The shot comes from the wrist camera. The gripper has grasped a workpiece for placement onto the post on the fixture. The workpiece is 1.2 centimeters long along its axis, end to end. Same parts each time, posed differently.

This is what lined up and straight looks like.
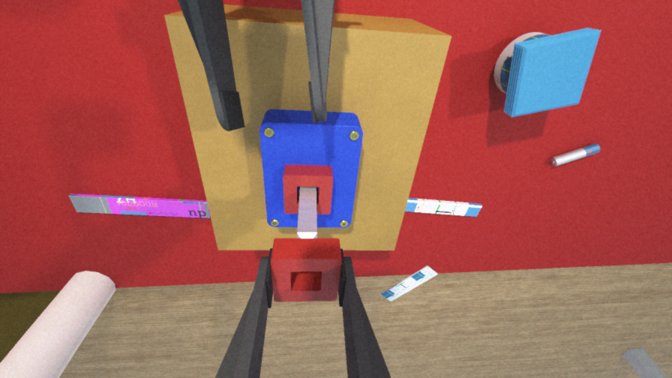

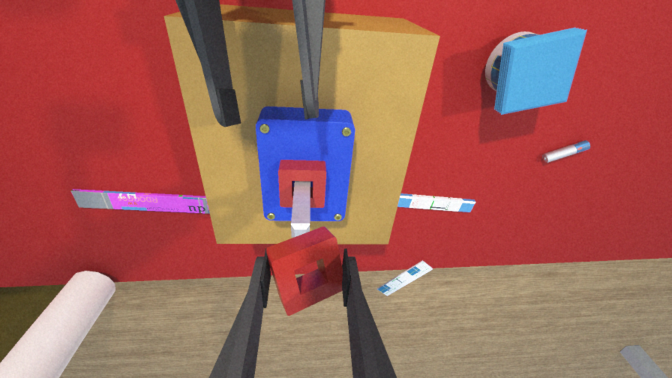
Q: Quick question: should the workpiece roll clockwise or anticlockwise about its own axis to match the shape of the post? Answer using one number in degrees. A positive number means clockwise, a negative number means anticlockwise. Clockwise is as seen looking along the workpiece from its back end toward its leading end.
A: 10
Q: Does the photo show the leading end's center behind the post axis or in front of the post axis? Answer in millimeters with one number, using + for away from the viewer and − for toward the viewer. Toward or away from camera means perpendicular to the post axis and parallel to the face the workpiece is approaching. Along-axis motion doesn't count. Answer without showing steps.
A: -1
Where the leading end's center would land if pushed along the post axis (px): (303, 231)
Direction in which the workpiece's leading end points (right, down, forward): [-0.42, -0.28, 0.86]

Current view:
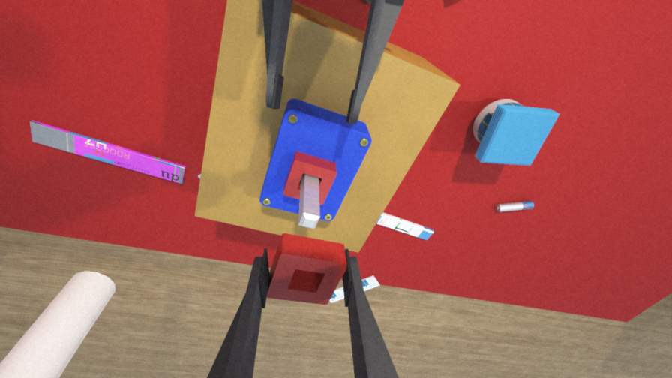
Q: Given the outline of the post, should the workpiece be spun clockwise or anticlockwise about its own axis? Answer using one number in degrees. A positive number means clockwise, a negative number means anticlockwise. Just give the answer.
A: 2
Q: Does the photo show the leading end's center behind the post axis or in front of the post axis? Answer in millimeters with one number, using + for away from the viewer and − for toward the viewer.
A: -4
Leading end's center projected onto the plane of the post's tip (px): (306, 217)
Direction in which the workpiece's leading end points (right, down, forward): [-0.10, -0.57, 0.82]

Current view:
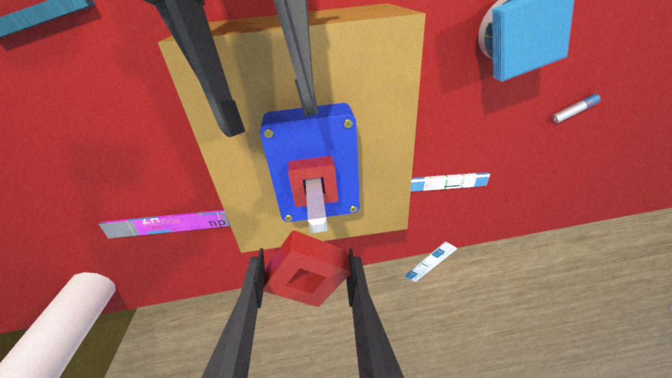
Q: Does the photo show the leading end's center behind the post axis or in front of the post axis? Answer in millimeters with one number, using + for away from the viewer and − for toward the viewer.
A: -2
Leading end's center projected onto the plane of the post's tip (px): (305, 226)
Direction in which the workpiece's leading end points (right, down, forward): [-0.06, -0.58, 0.81]
